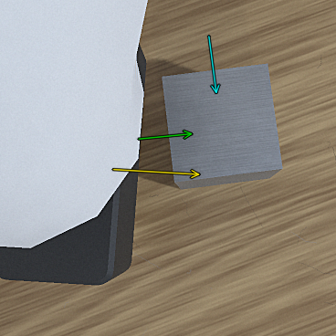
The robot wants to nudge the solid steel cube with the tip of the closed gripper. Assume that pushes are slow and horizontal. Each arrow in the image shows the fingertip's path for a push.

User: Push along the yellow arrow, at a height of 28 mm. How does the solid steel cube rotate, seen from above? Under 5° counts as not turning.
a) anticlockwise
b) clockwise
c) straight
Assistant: a
